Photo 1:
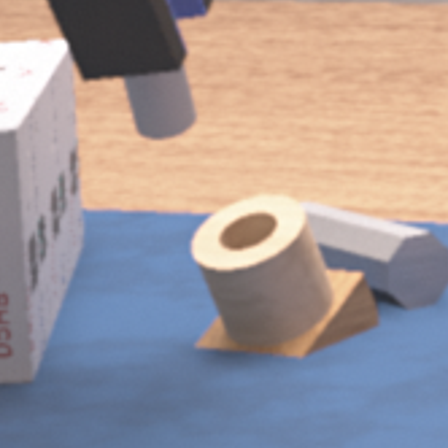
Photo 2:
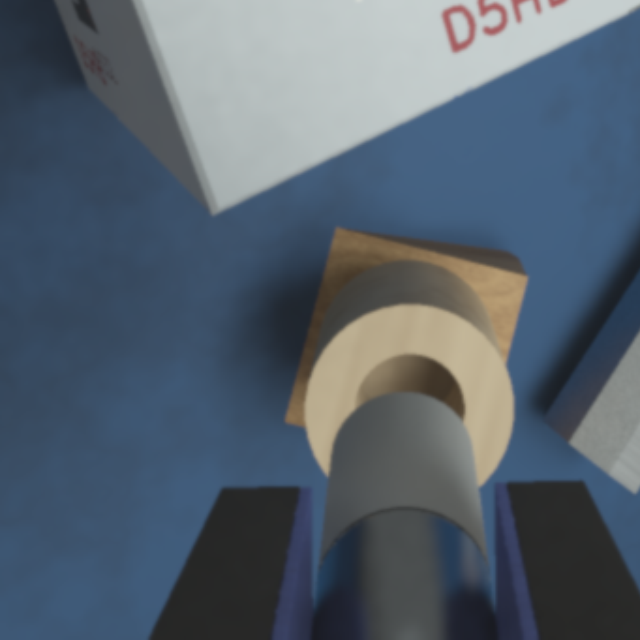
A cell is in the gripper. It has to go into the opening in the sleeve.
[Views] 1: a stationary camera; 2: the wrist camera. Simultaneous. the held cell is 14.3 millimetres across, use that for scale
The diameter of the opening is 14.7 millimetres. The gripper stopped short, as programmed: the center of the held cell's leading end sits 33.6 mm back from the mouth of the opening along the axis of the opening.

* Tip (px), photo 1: (166, 123)
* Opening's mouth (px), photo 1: (248, 231)
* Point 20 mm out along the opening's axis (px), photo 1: (220, 163)
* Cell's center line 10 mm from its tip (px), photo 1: (157, 87)
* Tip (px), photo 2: (402, 457)
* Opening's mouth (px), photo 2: (409, 409)
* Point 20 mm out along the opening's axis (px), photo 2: (412, 480)
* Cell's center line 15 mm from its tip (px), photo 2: (403, 557)
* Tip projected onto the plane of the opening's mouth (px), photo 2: (399, 345)
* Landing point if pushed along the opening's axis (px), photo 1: (213, 238)
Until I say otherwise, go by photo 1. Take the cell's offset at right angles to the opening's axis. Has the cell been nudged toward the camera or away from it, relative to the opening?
Away from it
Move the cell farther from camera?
No
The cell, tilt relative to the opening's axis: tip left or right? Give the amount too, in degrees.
7 deg left
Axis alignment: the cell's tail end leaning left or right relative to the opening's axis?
Right
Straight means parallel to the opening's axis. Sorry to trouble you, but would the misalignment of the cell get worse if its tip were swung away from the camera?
Yes
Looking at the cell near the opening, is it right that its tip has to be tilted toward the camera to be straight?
Yes
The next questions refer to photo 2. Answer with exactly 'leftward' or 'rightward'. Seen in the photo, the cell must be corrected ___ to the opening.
rightward
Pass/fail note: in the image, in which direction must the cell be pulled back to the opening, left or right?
Right
